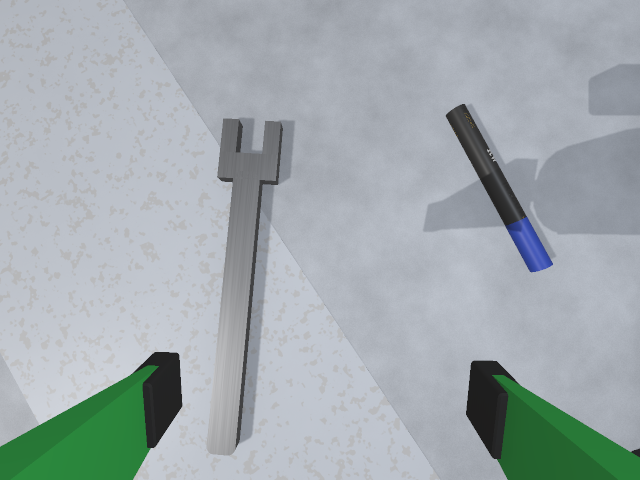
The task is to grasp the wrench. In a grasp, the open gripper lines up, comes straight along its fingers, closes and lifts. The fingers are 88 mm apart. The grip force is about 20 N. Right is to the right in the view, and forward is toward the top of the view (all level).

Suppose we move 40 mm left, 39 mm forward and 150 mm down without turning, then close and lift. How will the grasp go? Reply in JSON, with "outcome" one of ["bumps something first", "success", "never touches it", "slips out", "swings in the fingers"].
{"outcome": "success"}

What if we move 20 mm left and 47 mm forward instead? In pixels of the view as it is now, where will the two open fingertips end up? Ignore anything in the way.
(127, 230) and (398, 235)

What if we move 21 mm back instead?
(178, 452) and (470, 462)

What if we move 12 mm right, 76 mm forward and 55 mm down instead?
(260, 187) and (436, 190)

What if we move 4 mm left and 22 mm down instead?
(197, 360) and (430, 366)

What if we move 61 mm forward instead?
(189, 186) and (459, 191)

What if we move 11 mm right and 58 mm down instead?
(257, 340) and (438, 345)
